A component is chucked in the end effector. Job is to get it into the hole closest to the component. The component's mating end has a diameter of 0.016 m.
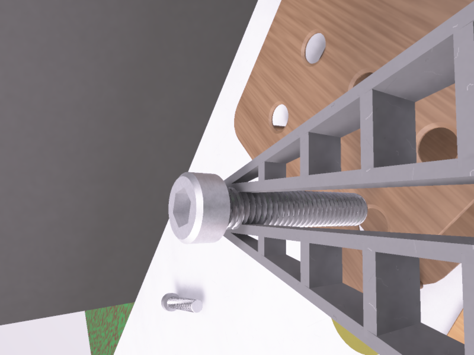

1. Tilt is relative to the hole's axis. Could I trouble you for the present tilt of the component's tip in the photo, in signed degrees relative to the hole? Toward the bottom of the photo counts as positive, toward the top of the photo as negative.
+2.3°

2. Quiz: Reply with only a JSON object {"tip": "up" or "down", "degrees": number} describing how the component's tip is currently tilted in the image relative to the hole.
{"tip": "down", "degrees": 2.3}

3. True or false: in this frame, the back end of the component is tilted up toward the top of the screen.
True

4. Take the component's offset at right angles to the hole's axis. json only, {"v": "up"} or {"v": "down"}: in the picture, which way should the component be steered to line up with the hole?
{"v": "down"}

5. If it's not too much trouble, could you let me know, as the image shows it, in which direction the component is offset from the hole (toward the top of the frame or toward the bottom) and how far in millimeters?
Toward the top of the frame, 9 mm

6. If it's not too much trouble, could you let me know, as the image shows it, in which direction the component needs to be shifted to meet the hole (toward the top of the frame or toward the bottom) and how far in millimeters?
Toward the bottom of the frame, 9 mm

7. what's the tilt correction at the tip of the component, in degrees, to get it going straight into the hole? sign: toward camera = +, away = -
+2.0°
